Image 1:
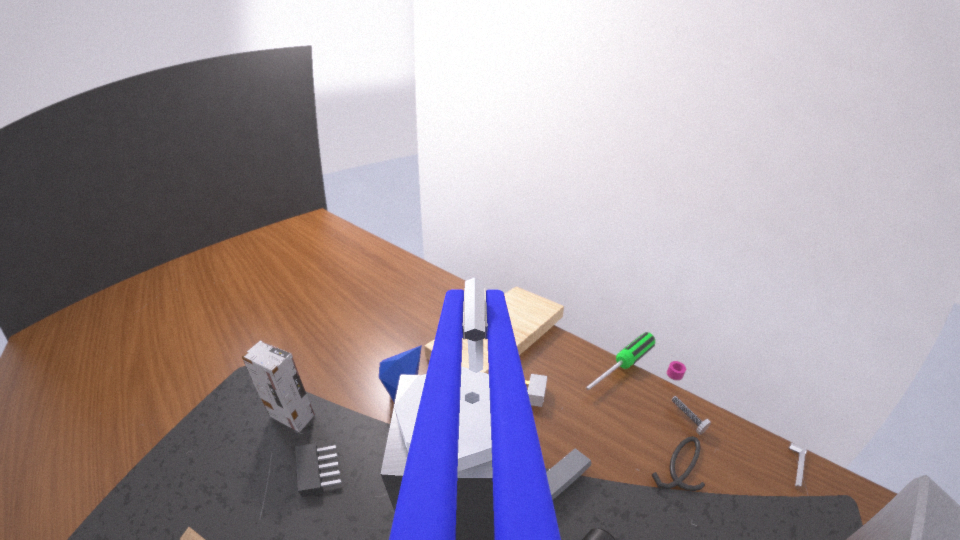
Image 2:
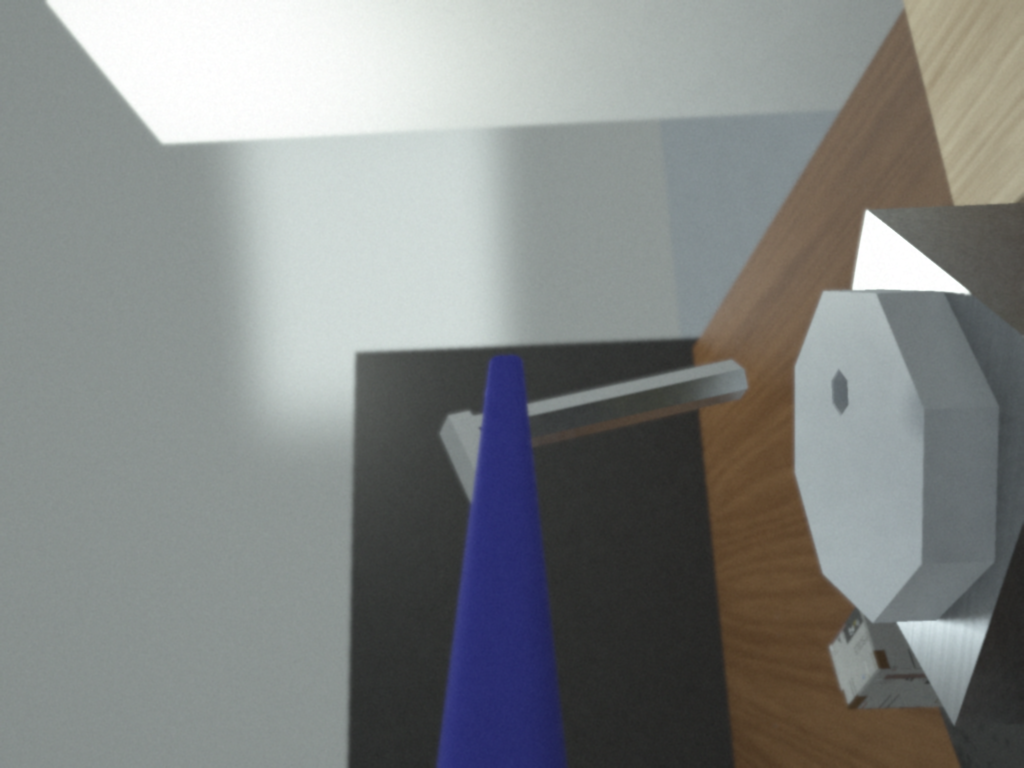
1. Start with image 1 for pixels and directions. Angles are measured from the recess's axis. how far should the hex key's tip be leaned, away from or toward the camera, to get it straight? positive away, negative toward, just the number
-18°
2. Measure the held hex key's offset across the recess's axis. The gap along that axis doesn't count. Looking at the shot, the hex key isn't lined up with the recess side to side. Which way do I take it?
Left
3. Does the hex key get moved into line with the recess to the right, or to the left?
left
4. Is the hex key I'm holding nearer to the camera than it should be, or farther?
It's farther than it should be.
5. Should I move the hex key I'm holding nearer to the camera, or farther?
I should move it nearer.
